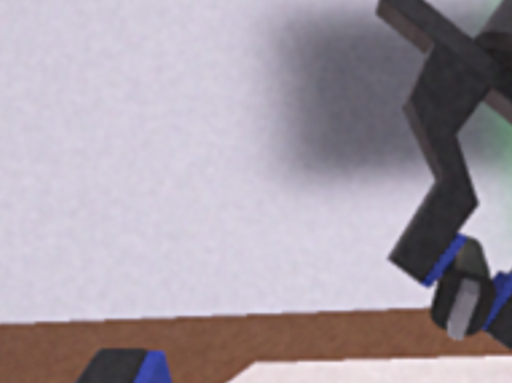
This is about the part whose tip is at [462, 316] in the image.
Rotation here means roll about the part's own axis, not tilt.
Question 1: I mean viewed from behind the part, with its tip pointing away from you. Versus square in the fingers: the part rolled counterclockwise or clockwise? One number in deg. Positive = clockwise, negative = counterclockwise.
19.7

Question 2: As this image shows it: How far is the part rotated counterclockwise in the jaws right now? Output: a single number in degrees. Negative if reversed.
19.7

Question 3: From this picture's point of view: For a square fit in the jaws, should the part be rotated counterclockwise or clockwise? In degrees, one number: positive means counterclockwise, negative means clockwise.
-19.7
